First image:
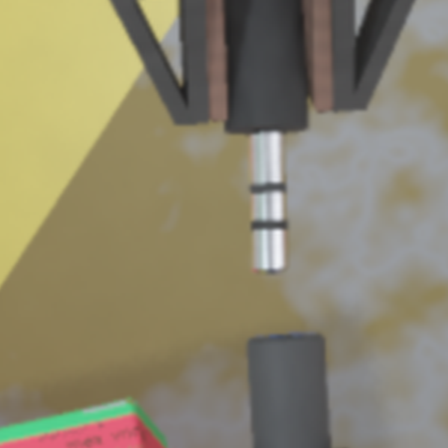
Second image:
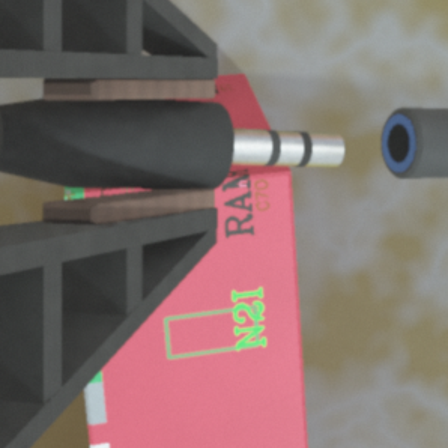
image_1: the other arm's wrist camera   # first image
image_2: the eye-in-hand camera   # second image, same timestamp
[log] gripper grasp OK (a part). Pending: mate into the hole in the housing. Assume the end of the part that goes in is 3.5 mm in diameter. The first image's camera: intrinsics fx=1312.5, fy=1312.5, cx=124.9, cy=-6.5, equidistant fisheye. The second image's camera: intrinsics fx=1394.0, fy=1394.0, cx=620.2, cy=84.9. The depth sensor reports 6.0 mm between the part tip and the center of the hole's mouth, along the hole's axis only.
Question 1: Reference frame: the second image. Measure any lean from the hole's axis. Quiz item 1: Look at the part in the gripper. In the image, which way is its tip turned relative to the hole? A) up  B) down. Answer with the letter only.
B

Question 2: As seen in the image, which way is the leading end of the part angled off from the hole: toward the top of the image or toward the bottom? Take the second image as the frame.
bottom
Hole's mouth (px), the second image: (398, 143)

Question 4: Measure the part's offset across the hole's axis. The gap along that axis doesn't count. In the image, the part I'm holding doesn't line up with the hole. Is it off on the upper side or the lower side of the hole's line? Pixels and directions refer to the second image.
lower

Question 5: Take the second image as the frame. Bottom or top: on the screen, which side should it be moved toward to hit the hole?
top
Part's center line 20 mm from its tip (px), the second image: (152, 143)
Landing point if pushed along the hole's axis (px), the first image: (274, 335)
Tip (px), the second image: (339, 150)
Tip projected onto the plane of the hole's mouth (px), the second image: (388, 149)

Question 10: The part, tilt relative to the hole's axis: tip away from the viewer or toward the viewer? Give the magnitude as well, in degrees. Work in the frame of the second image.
0°
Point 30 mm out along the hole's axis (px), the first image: (262, 25)
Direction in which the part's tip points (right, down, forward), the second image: [0.72, 0.06, 0.69]
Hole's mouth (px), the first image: (285, 335)
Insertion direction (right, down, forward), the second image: [0.72, 0.02, 0.69]

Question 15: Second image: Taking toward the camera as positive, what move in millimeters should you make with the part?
1.9 mm
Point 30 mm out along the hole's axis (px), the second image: (118, 145)
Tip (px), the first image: (270, 273)
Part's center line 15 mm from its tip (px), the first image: (266, 119)

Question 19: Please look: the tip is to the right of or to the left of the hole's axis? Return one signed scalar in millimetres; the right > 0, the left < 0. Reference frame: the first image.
-1.0

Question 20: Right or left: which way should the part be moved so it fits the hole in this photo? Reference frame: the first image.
right
